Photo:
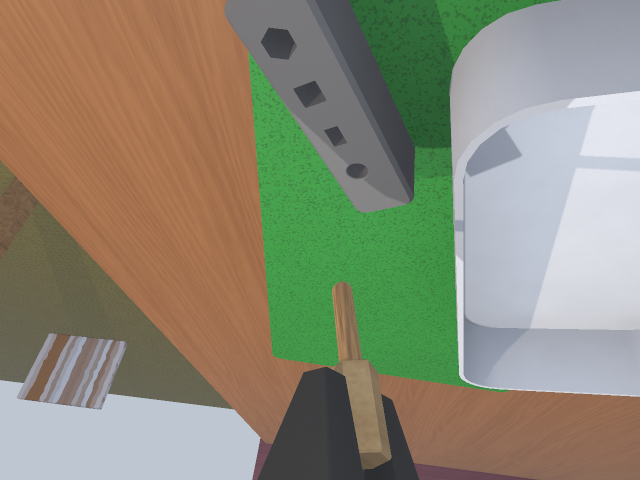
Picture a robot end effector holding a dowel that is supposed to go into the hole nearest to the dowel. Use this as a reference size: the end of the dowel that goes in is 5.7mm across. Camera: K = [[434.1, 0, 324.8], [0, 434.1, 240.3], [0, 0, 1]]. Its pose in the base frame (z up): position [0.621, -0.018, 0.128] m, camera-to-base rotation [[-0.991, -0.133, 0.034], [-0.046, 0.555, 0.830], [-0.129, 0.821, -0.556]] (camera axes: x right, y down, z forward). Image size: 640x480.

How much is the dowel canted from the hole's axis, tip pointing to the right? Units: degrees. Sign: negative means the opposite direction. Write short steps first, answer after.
Tip at (341, 283)
30 mm back along its center line: (353, 382)
If it were straight, that would be at (328, 390)
The difference has a component of 23.5 px to the right
At about 4.16 px/mm, that's 23.5 / 4.16 = 5.6 mm
Its rear end leans asin(5.6 / 30) = 11° that way, so its tip points to the left
Answer: -11
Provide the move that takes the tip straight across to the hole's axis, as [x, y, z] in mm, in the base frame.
[-0.8, -0.9, 0.0]
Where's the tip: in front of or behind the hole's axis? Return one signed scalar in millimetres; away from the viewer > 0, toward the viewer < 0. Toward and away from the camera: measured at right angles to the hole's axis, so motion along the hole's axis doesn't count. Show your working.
Tip at (341, 283), hole at (357, 171)
Gap along the axis ≈ 42.9 mm
Pushed straight in, it lands at (354, 173)
Its miss has a component of 1.7 px away from the viewer
Scale that way ≈ 2.05 px/mm
Offset = 1.7 / 2.05 = 0.8 mm
Answer: 0.8
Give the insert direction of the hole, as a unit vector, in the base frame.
[0.00, 0.00, -1.00]
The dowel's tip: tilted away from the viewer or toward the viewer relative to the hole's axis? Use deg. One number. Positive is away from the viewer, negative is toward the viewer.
12
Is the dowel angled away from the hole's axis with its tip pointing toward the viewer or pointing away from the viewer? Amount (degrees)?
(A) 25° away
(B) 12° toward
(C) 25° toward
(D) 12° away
D
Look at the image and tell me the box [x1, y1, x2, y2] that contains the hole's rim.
[346, 164, 368, 179]
